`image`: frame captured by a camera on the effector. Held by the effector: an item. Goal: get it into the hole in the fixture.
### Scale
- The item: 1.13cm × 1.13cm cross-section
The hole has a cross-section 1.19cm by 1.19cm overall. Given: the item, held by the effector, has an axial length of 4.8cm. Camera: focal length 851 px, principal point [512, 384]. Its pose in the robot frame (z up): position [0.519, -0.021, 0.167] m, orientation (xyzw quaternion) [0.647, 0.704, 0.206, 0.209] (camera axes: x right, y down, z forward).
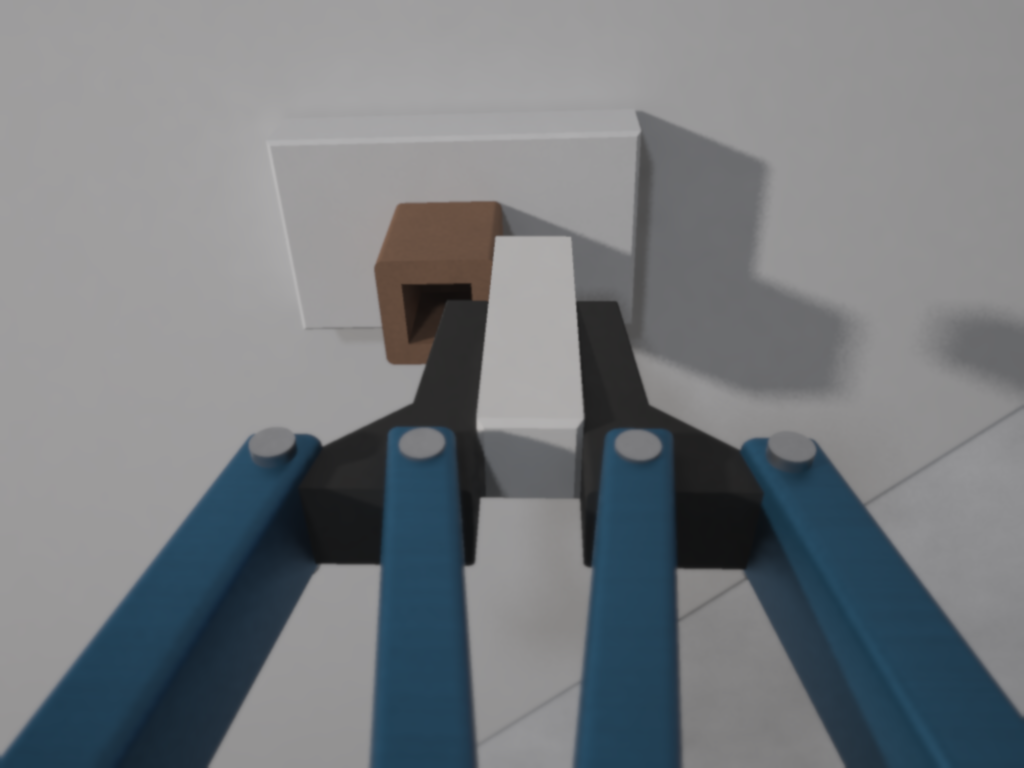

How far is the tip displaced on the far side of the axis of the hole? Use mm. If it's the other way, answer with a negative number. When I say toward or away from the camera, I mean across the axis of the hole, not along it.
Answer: -14.8
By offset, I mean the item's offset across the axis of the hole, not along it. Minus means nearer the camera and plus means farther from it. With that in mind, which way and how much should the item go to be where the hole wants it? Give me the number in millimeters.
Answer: +14.8 mm
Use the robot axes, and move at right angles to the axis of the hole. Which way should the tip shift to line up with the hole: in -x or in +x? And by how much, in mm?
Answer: +x, 14.1 mm
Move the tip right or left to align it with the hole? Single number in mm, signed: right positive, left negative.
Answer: -14.4
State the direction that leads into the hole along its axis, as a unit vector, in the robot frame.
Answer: [0.00, 0.00, -1.00]
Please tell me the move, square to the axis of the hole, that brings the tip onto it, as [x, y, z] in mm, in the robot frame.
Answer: [14.1, -15.1, 0.0]
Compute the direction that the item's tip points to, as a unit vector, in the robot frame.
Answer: [0.00, 0.00, -1.00]
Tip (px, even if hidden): [533, 268]
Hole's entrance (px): [439, 314]
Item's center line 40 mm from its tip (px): [530, 422]
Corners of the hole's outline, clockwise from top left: [401, 284], [471, 282], [475, 343], [408, 344]
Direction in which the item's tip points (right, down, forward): [0.03, -0.56, 0.83]
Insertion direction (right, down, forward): [0.03, -0.56, 0.83]
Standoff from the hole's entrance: 8.0 mm
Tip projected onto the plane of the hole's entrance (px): [533, 246]
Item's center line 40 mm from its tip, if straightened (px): [530, 422]
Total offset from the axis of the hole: 20.6 mm
